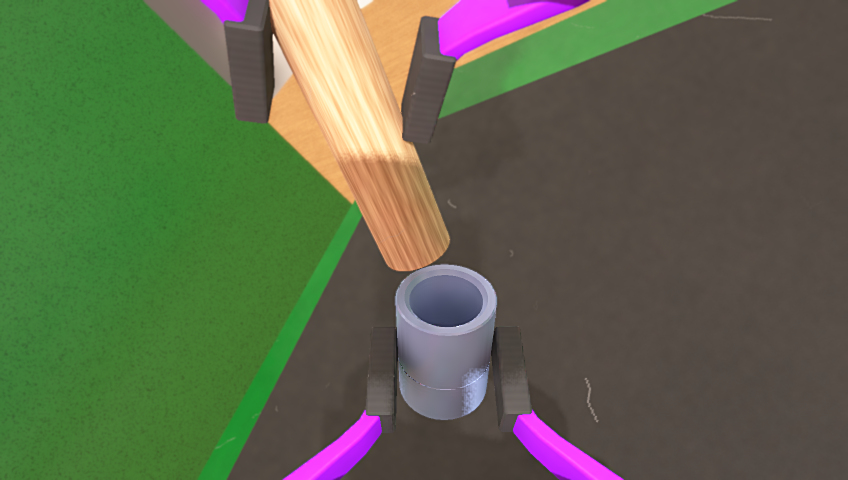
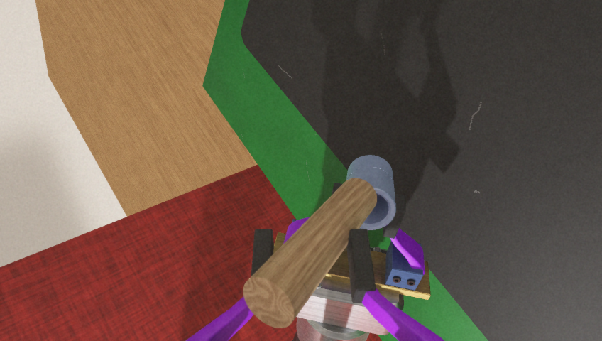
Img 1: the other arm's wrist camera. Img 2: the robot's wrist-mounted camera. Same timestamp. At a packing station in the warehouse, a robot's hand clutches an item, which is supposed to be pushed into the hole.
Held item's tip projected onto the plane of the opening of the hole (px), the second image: (358, 188)
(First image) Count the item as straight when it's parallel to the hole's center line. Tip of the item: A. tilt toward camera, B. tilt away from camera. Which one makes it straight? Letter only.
B
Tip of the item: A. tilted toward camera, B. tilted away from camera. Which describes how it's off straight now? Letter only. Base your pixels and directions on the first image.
A
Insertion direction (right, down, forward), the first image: [0.00, 0.79, 0.61]
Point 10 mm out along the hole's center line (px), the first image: (447, 264)
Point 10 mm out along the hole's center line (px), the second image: (369, 223)
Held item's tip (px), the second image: (358, 195)
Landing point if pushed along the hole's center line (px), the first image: (417, 267)
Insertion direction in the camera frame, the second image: [0.16, -0.49, 0.85]
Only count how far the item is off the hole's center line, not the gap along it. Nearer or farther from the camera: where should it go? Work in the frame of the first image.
nearer
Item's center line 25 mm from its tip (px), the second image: (335, 223)
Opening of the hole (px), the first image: (446, 296)
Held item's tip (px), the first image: (417, 248)
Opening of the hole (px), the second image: (369, 209)
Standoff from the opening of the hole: 6.2 mm
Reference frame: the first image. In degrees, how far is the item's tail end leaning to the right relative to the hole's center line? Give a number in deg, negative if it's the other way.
-19
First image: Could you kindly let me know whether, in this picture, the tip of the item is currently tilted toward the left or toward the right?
The tip is tilted toward the right.
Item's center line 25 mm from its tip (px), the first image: (378, 161)
